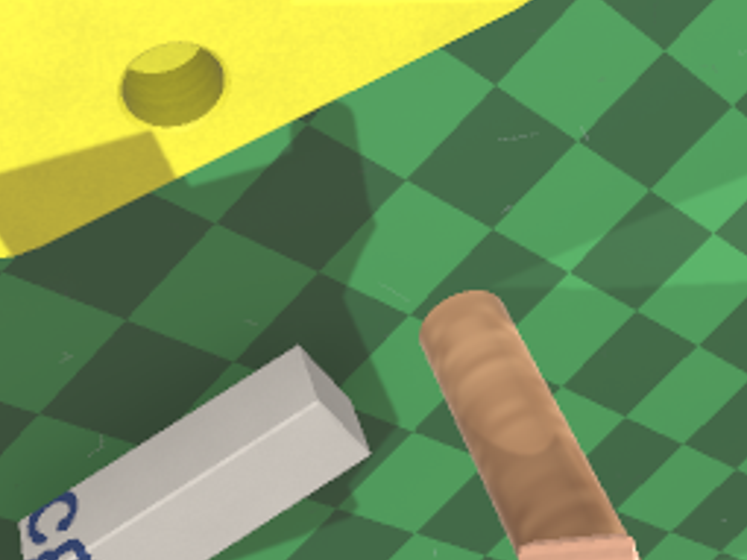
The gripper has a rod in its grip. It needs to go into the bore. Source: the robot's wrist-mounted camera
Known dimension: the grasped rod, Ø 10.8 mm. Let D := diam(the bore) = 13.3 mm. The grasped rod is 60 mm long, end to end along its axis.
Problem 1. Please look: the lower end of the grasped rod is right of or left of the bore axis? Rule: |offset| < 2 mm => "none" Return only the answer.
right
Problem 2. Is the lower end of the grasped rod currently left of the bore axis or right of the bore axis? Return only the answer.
right
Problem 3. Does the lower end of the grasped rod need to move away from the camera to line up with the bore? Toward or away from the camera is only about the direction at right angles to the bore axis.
no
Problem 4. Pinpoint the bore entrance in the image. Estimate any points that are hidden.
(174, 88)
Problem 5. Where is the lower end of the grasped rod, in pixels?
(462, 325)
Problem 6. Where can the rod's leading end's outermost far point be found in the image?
(472, 353)
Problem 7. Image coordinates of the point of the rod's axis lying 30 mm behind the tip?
(561, 523)
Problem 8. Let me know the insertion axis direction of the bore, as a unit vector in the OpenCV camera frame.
[-0.41, -0.53, 0.74]
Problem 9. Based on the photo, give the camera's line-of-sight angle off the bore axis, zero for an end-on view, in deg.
35°
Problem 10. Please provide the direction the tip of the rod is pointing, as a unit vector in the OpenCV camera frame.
[-0.41, -0.53, 0.74]
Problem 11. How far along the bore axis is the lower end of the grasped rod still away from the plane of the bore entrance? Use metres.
0.0449 m
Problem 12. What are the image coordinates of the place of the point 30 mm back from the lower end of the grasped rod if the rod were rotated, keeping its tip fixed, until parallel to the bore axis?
(561, 523)
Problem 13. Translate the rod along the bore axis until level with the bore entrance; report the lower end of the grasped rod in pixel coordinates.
(357, 114)
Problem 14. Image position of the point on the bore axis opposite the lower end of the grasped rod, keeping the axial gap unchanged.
(248, 316)
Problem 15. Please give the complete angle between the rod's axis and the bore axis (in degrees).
0°
